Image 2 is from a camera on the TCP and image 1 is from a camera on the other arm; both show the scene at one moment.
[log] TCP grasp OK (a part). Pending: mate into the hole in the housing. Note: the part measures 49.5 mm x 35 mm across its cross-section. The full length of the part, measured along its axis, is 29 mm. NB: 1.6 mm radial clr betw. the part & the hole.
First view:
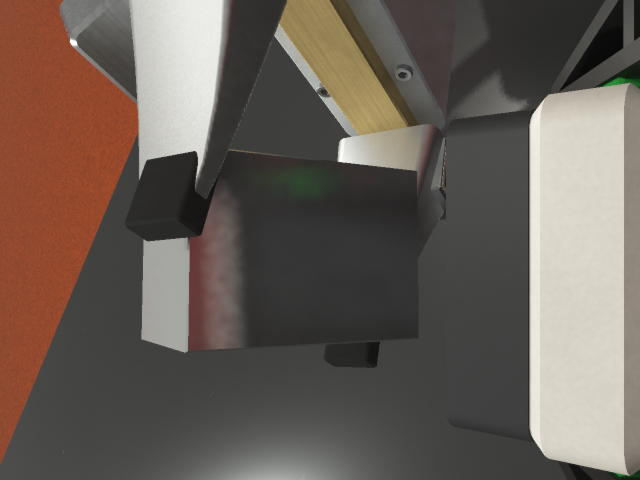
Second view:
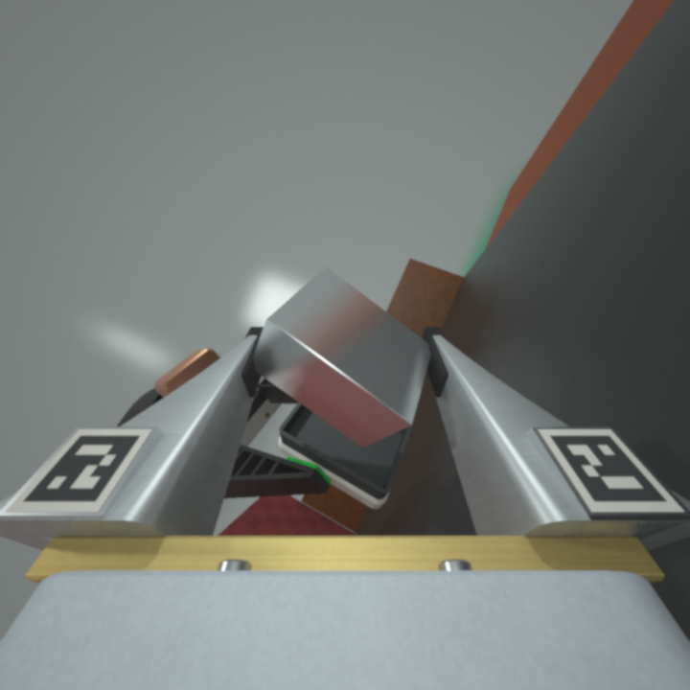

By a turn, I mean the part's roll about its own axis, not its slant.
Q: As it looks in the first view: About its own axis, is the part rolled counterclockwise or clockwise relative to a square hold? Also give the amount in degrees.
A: counterclockwise, 27°

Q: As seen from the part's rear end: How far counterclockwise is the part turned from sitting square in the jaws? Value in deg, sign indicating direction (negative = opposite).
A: -27

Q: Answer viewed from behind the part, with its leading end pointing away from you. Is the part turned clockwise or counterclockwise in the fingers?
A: clockwise
